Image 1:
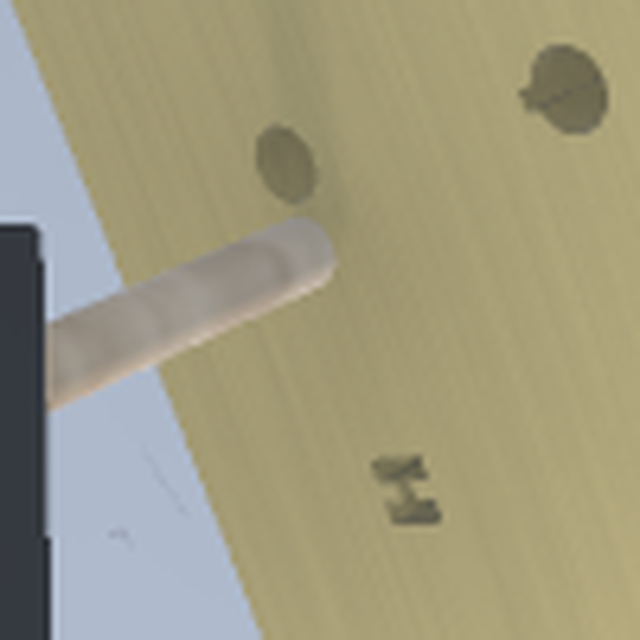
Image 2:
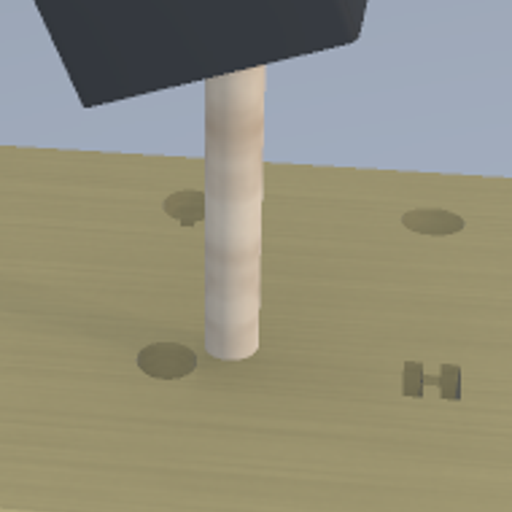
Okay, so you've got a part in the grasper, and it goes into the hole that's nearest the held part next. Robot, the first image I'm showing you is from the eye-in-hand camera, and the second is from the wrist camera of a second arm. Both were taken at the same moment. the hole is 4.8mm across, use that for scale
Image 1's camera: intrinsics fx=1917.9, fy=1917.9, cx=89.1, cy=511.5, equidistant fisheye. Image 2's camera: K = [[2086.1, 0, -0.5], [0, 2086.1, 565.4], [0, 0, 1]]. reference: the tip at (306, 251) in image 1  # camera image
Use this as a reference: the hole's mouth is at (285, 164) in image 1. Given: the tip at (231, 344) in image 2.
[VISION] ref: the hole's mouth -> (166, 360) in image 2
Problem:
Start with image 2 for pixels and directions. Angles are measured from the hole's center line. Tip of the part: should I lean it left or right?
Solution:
Left.
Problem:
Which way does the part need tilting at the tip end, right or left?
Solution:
Left
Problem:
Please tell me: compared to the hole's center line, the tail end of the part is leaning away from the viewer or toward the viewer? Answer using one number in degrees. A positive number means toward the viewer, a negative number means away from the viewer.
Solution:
-2
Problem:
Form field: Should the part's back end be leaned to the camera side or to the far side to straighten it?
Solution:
The back end should be leaned 2° to the camera side.
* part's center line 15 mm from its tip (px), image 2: (233, 179)
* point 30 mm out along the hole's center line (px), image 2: (180, 22)
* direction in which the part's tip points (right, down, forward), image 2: [0.06, 0.75, 0.66]
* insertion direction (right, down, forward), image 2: [0.02, 0.72, 0.70]
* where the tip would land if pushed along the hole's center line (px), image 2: (230, 359)
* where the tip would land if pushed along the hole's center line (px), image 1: (324, 242)
